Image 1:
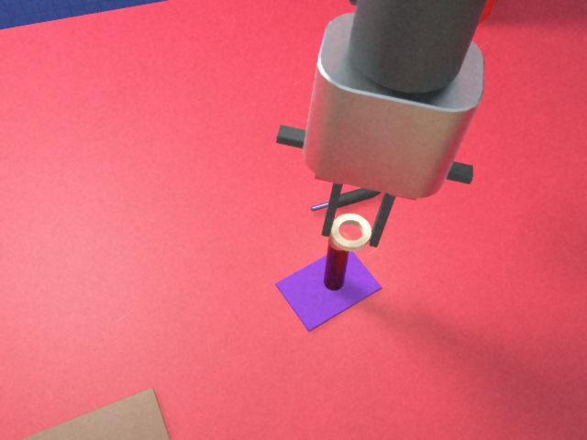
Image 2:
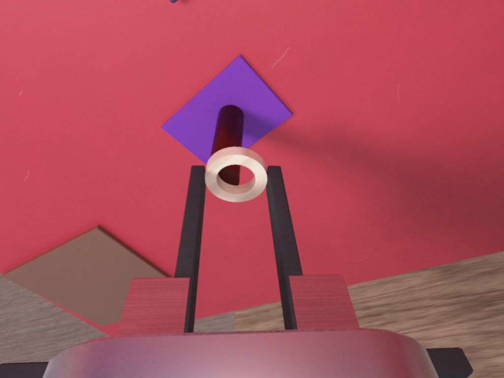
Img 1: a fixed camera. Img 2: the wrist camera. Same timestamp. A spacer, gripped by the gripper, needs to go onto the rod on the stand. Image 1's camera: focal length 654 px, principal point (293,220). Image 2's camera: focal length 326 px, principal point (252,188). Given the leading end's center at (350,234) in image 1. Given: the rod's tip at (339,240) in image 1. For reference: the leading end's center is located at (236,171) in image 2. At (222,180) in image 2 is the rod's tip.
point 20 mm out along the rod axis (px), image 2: (218,214)
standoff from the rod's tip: 0 mm
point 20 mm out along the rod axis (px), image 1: (342,223)
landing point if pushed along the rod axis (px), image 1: (350,235)
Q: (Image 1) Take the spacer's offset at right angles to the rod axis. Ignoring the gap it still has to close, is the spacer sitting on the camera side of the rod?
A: No
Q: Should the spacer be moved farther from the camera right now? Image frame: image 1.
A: No
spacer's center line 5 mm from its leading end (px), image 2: (236,179)
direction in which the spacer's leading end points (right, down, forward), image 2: [0.00, -0.67, 0.74]
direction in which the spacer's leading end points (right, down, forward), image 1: [-0.04, 0.56, 0.83]
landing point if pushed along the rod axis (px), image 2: (236,170)
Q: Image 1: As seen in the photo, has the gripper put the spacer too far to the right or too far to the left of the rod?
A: It has put it too far to the right.
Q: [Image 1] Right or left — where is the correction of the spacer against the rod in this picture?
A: Left
